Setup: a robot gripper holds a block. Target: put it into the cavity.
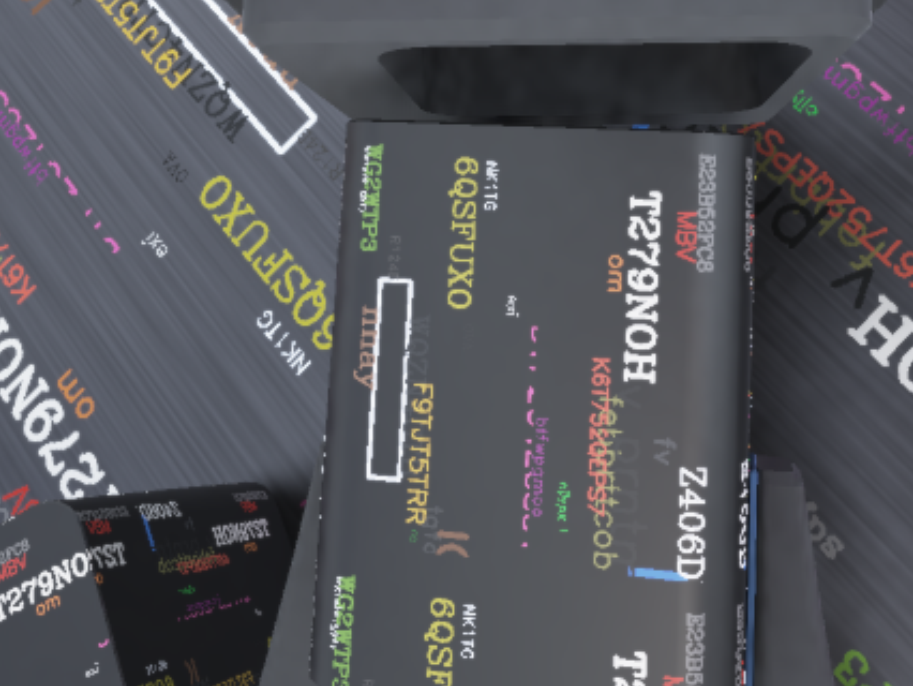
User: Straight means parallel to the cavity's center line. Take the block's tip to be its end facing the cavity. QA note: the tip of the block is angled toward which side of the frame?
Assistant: Right

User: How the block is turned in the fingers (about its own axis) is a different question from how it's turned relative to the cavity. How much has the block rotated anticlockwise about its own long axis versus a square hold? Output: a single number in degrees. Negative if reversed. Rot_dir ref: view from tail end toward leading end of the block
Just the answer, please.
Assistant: 2

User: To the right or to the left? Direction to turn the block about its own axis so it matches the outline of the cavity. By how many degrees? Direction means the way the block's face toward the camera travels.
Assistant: right, 9°

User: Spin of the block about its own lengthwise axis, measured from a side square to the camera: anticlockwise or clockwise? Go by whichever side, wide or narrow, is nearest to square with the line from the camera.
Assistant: anticlockwise

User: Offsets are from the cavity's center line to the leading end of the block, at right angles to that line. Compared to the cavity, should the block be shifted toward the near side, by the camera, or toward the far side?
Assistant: Toward the near side, 5.7 mm.

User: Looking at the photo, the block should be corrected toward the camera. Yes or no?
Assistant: Yes

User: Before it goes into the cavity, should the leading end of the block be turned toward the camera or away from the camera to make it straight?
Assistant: away

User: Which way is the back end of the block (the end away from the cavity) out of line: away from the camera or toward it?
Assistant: Away from the camera
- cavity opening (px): (592, 85)
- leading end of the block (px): (570, 136)
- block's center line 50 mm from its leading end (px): (554, 501)
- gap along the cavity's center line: 6.3 mm
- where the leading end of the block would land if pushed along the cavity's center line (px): (569, 93)
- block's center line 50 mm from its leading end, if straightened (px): (574, 509)
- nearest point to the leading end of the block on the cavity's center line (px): (592, 130)
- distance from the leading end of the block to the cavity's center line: 6.5 mm
